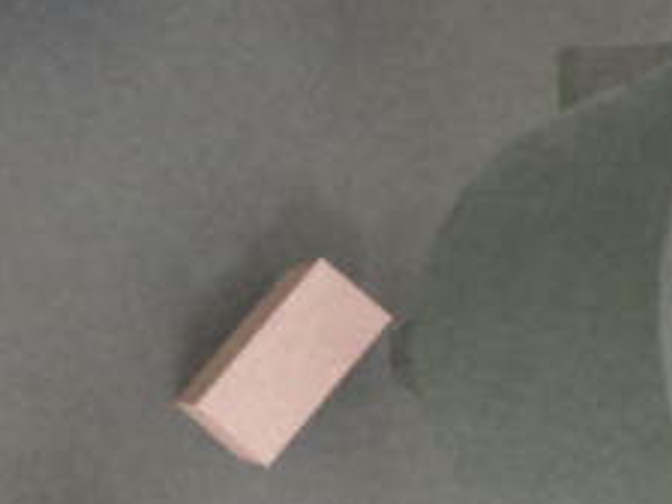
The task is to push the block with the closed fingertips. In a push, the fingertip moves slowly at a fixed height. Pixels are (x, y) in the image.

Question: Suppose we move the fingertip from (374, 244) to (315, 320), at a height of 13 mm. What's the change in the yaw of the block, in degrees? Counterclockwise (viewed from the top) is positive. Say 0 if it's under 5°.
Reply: 0
